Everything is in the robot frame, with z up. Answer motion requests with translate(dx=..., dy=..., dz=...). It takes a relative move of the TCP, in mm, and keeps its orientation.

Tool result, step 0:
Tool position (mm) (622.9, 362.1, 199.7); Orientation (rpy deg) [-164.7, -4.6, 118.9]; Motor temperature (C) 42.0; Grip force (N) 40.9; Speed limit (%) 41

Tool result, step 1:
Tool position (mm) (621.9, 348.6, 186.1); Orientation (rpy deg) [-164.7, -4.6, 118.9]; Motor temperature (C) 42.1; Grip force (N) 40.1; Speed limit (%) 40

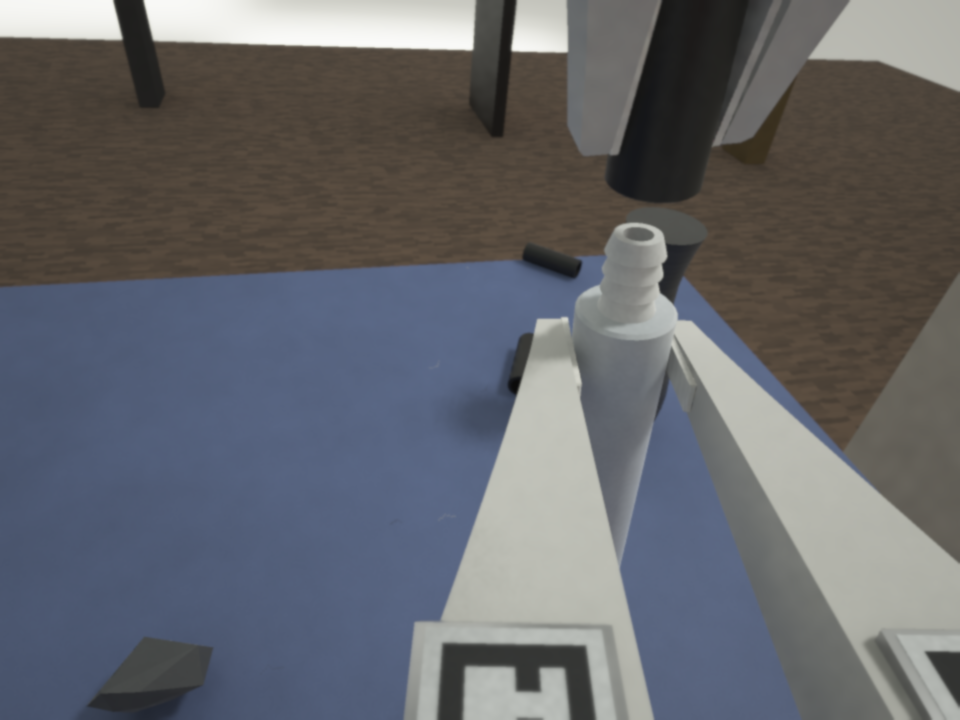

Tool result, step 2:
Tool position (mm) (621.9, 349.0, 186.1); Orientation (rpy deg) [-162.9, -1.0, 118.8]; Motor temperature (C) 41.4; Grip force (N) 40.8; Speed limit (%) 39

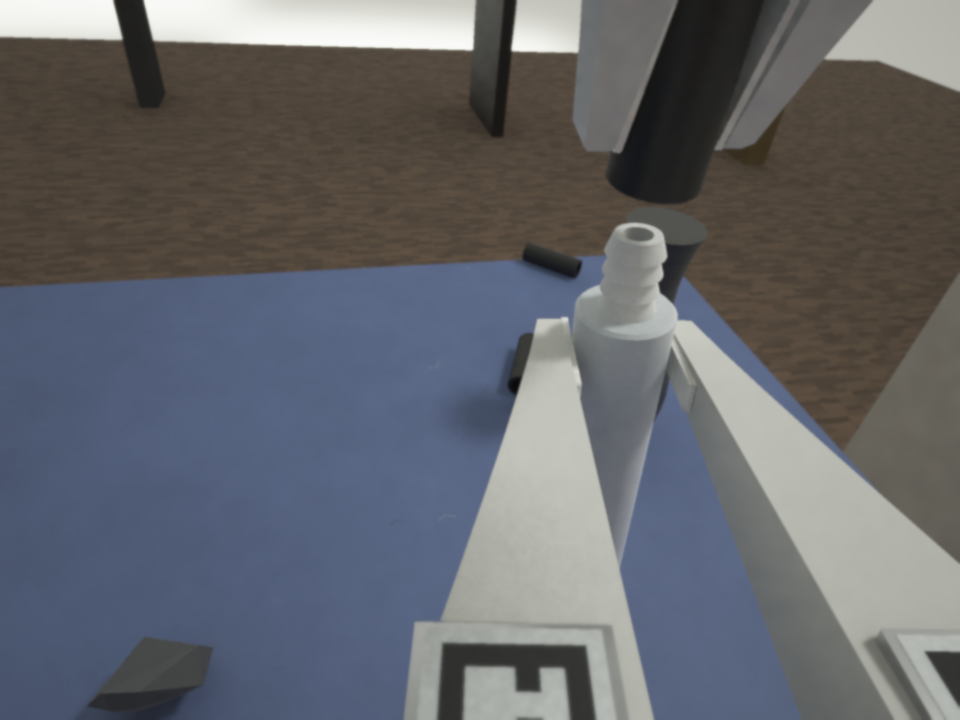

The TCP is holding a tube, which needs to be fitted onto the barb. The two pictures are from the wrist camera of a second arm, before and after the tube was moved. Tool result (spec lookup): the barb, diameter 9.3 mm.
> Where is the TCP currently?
(621.9, 349.0, 186.1)

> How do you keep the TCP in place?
translate(dx=0.0, dy=0.0, dz=0.0)
